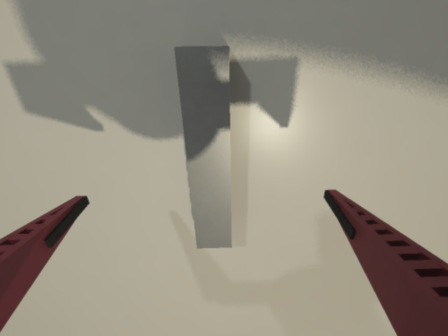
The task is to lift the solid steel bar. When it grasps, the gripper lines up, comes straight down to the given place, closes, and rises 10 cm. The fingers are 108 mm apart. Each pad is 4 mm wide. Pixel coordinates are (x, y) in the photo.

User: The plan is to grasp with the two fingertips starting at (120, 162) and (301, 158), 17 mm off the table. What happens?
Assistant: It's held firmly, and lifts cleanly.
